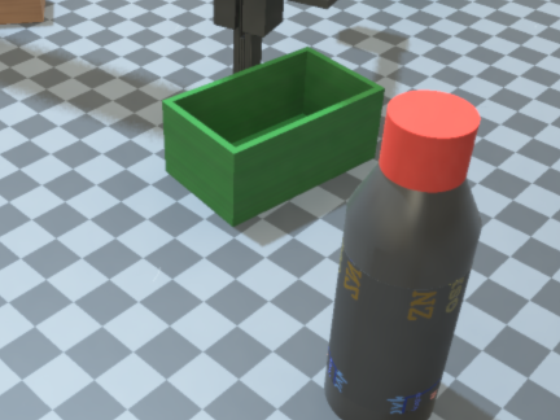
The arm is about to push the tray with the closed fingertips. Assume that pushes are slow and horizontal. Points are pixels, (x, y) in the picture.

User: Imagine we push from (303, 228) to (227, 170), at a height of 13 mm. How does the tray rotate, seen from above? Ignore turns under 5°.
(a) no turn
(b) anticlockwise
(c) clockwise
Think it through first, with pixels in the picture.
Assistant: In the picture, it goes mostly left.
The center of mass is at (272, 137). Projected to the push's height, it's at (272, 145).
The push's line passes below the center of mass.
Pushing left, below the center of mass, turns it clockwise.
Answer: c
